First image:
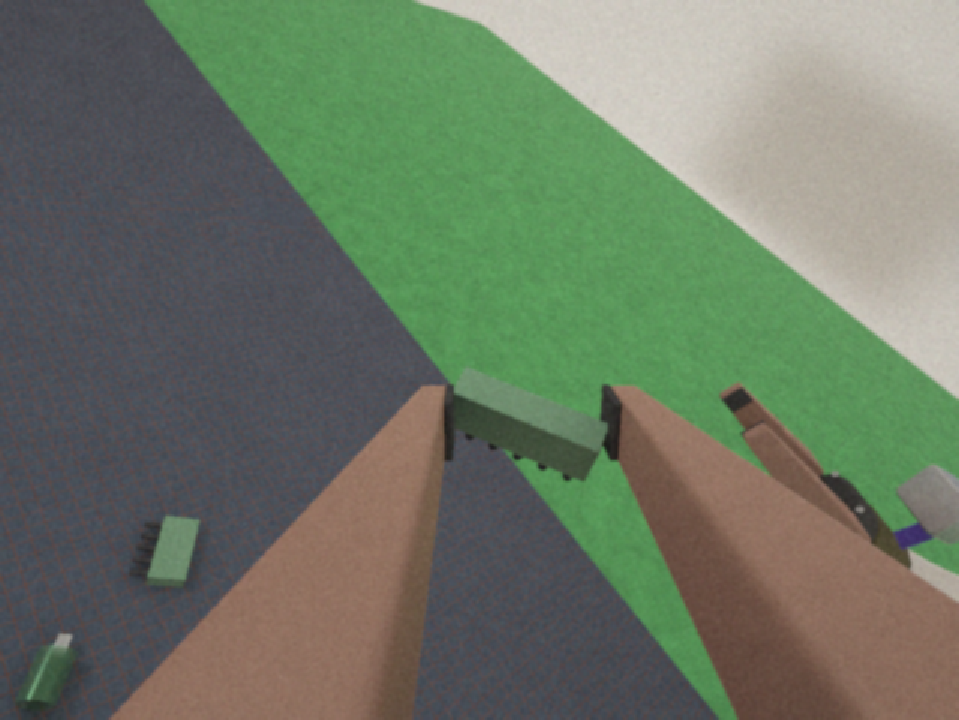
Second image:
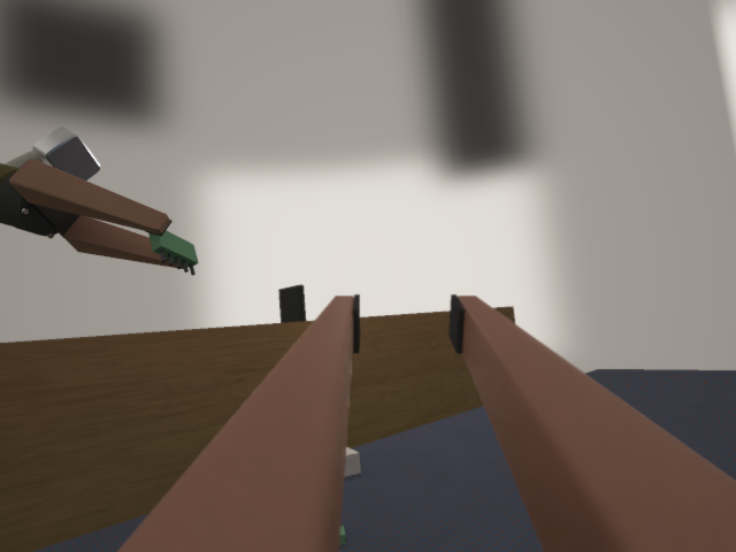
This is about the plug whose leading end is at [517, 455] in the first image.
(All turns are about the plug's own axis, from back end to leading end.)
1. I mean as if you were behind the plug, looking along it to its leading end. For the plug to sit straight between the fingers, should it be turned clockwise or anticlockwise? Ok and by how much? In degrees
anticlockwise, 23.5°
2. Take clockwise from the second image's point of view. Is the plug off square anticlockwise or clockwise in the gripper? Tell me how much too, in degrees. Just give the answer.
anticlockwise, 23.5°
